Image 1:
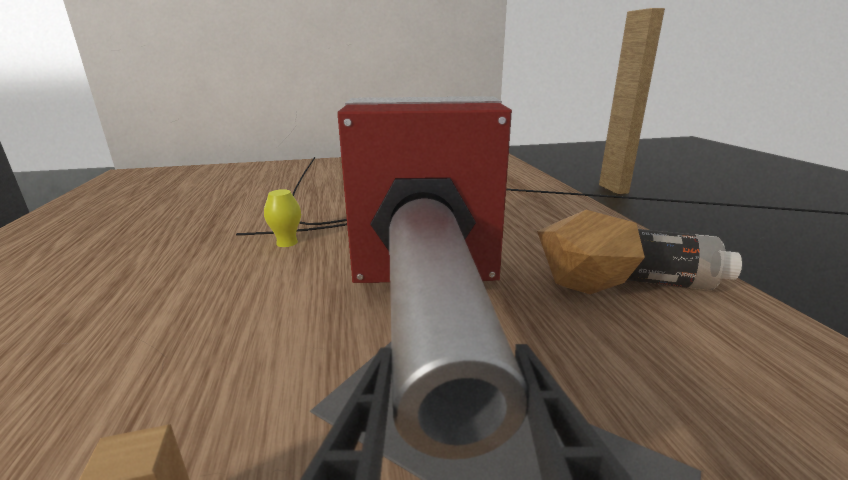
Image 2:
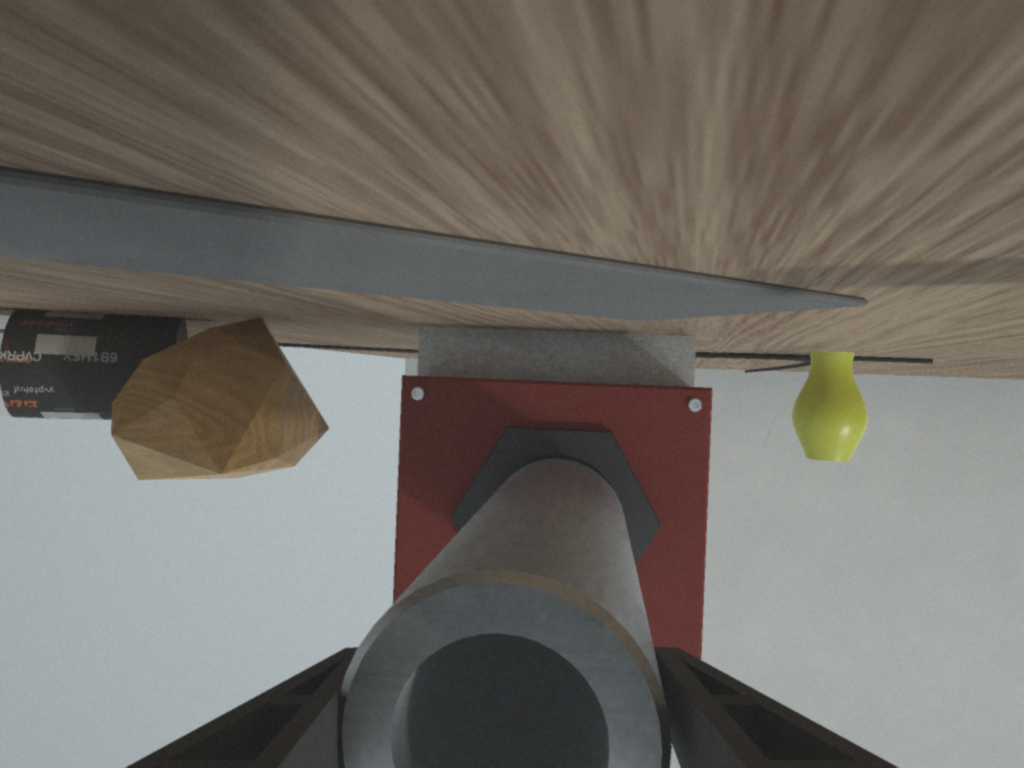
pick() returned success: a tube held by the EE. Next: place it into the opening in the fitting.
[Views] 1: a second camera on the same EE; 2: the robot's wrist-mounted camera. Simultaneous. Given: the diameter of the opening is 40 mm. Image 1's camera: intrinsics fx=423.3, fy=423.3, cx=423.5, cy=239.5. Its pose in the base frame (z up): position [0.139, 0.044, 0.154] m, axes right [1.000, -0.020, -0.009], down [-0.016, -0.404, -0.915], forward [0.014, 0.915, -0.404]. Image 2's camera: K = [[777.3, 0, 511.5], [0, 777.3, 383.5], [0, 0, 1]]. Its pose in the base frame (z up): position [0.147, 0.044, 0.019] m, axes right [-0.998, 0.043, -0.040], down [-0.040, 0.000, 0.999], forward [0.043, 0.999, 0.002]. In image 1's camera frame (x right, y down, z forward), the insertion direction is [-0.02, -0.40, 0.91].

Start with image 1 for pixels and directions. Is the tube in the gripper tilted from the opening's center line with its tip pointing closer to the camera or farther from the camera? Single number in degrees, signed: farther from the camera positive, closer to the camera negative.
0

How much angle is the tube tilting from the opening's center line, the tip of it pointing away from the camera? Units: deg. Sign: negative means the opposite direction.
0

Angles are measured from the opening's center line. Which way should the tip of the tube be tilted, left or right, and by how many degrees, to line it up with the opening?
Right, 4 degrees

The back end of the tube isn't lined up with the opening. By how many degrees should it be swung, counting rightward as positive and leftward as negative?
-4°
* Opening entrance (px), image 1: (423, 223)
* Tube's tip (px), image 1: (423, 231)
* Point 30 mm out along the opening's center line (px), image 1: (424, 244)
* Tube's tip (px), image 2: (556, 526)
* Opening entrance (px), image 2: (555, 520)
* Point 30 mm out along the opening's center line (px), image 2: (557, 540)
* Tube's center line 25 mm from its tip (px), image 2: (551, 544)
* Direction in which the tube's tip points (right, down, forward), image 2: [0.11, 0.00, 0.99]
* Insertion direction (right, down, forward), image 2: [0.04, 0.00, 1.00]
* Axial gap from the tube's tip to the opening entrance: 11.3 mm
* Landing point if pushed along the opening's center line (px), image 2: (555, 520)
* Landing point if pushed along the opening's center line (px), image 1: (423, 224)

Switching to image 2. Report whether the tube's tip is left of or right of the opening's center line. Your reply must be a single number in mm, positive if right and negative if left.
0.0

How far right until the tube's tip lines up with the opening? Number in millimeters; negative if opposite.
0.0

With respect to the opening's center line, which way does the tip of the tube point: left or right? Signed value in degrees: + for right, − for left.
4
